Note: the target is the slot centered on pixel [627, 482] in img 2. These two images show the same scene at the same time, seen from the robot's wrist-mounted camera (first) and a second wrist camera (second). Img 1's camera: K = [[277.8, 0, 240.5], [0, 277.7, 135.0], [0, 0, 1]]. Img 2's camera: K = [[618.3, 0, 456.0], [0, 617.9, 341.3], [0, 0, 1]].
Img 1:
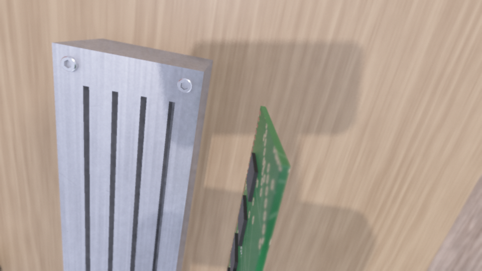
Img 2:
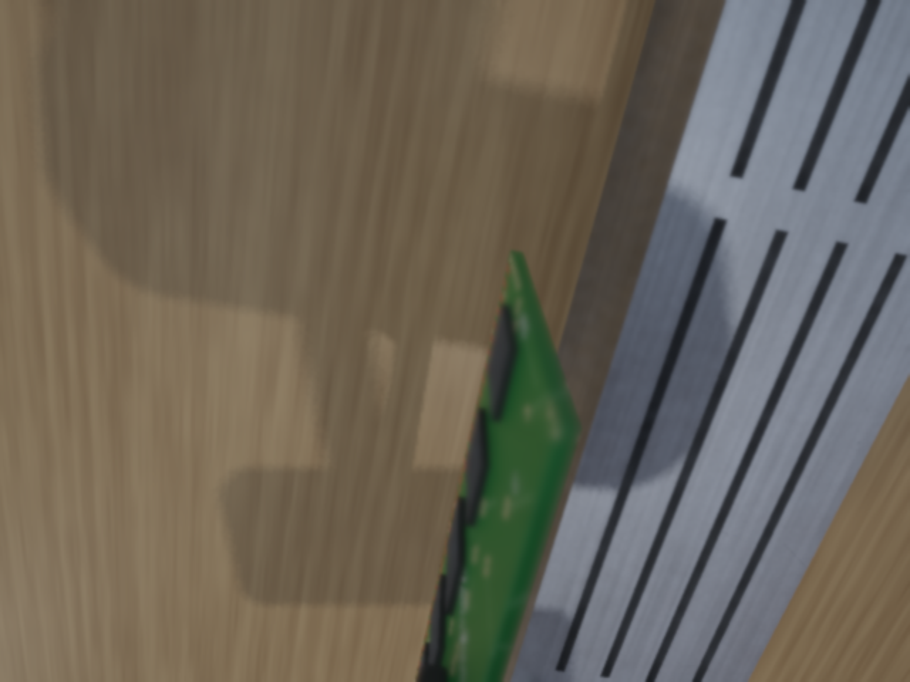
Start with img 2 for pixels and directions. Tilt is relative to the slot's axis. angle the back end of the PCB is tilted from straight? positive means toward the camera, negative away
-2°

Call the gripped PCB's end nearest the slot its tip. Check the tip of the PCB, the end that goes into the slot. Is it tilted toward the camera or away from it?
Toward the camera

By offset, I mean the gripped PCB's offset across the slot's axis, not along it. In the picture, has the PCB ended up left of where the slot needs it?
Yes

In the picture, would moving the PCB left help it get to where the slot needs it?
No

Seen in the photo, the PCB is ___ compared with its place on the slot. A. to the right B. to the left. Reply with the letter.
B
